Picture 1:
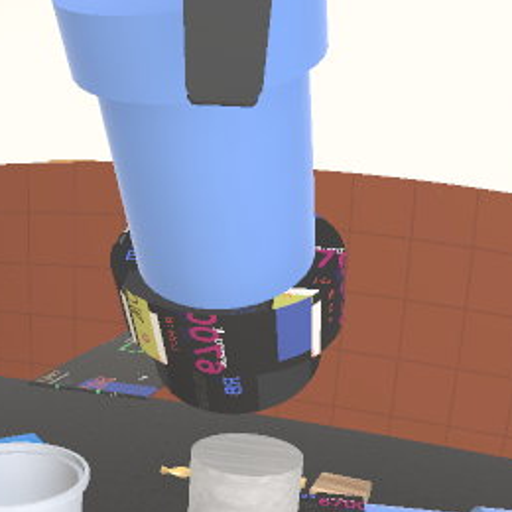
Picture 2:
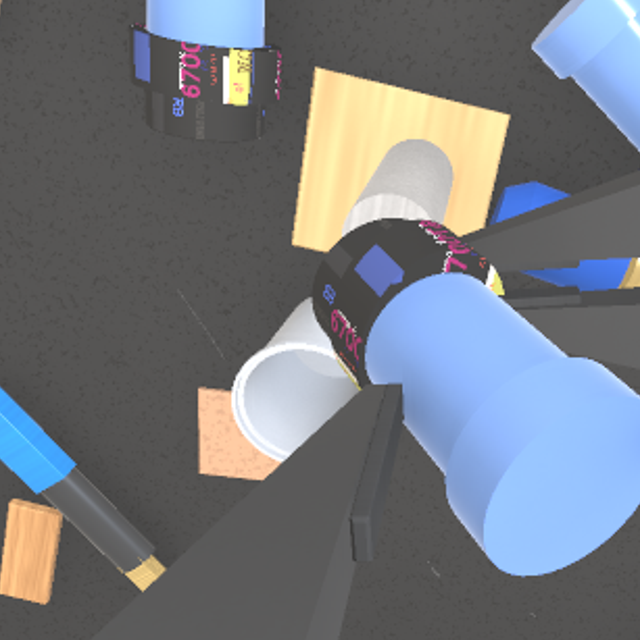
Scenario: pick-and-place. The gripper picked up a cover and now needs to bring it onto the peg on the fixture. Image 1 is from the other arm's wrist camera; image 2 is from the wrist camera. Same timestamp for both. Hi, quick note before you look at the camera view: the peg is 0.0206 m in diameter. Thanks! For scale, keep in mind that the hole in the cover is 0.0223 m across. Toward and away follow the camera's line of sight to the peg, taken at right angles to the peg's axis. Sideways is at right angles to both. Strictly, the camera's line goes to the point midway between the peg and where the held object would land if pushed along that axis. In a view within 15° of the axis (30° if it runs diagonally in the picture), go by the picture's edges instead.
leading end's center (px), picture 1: (237, 350)
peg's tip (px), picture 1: (247, 453)
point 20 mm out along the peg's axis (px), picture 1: (254, 346)
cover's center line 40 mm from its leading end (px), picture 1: (212, 150)
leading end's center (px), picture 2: (381, 285)
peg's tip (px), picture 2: (389, 240)
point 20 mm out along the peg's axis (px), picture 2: (376, 271)
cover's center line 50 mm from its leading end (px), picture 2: (517, 426)
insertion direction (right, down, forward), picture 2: [-0.03, -0.42, 0.91]
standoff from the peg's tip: 19 mm
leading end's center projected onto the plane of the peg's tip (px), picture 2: (393, 253)
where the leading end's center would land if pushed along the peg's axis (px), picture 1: (231, 454)
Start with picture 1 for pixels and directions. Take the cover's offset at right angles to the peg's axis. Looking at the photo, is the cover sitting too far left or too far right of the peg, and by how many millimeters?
Too far left, 3 mm
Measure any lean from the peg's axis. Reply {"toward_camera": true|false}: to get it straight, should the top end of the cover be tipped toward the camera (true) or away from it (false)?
{"toward_camera": false}
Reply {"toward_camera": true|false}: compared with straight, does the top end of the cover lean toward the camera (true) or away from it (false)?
{"toward_camera": true}
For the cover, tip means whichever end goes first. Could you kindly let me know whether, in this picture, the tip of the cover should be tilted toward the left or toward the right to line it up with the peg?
The tip should be tilted toward the left.
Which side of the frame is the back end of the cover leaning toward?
Left
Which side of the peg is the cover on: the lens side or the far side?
the lens side
